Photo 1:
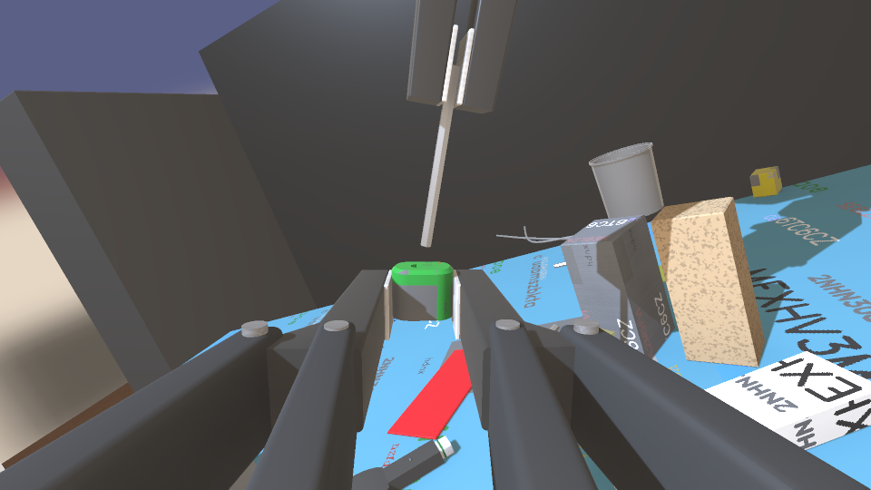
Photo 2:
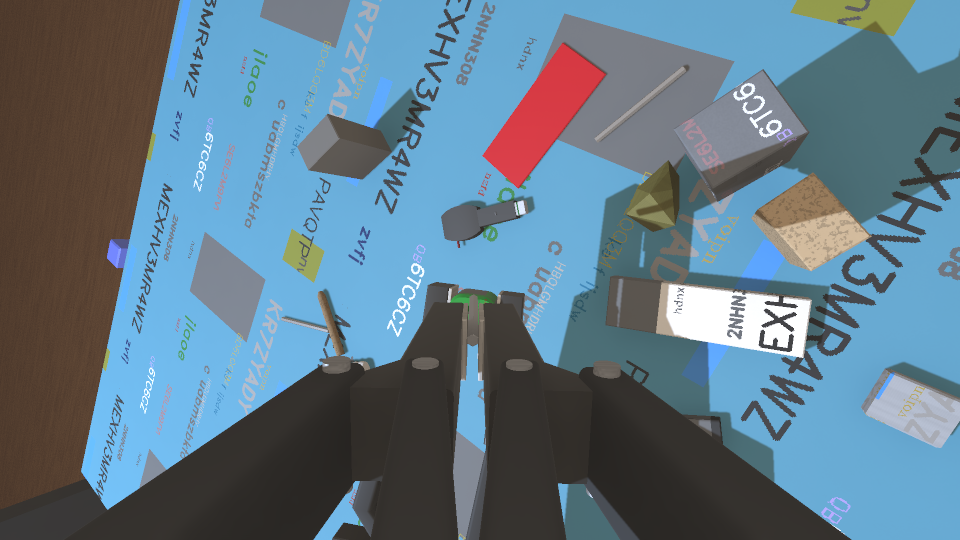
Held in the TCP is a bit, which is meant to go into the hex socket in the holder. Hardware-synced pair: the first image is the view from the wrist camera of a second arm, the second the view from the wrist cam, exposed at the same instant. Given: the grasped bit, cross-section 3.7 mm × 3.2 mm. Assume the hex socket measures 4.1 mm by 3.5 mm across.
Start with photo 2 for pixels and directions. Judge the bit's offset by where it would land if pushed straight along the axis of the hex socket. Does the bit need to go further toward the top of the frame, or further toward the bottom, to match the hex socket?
Further toward the bottom
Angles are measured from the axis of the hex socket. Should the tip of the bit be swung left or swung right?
It should be swung right.
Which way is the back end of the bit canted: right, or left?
It's canted right.
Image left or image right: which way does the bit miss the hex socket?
Image right
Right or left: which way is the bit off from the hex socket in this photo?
It's off to the right.
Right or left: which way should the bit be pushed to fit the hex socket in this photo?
It should be pushed to the left.
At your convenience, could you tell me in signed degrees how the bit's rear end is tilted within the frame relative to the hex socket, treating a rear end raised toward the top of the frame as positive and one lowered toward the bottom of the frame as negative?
-2°
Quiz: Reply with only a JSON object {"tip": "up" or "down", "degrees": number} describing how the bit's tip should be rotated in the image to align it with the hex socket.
{"tip": "down", "degrees": 2}
